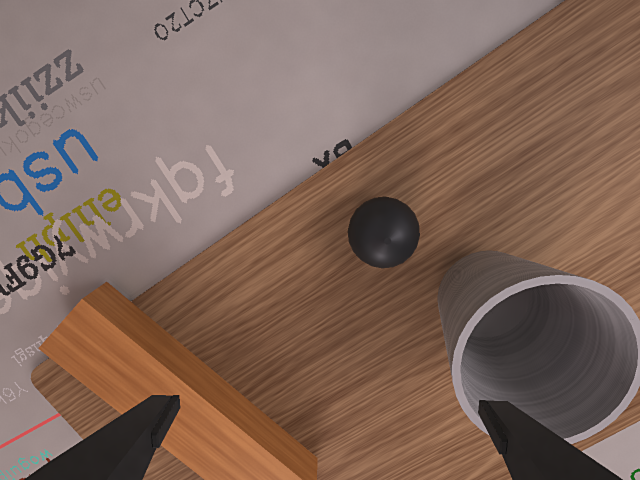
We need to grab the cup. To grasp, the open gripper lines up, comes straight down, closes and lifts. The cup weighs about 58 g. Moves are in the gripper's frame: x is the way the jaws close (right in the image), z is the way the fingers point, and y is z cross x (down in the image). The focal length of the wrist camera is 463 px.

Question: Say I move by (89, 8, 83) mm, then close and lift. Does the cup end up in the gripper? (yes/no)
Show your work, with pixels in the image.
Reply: Open fingertips: (409, 323) and (605, 325)
Their height above the table: 35 mm
Way in: clear.
The fingers overlap it by 44 mm from their tips.
Width at the pads: 73 mm
Once gripped, the pads press on it head-on.
Weight: about 58 g
Center of mass: (509, 323), 2 mm horizontally from the middle of where it's gripped
The pads can hold that.
Answer: yes
